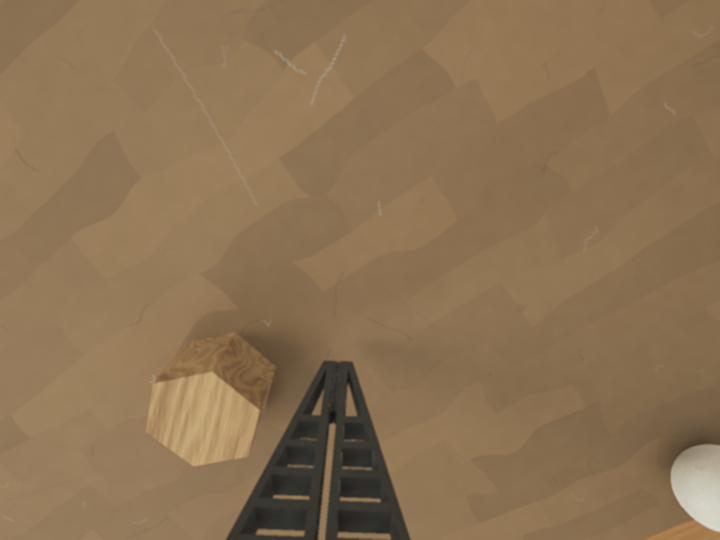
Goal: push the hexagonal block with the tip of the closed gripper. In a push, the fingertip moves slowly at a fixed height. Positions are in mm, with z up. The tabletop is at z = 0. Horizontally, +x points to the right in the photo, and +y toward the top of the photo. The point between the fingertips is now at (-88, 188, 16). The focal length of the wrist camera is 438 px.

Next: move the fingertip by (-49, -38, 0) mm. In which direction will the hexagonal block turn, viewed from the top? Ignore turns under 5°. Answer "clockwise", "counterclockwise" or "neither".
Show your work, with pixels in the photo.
The push goes from (338, 367) to (225, 442).
In the photo, it goes mostly left.
The center of mass is at (214, 397).
The push's line passes below the center of mass.
Pushing left, below the center of mass, turns it clockwise.
Answer: clockwise

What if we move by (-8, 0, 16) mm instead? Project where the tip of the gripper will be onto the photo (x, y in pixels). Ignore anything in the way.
(313, 392)
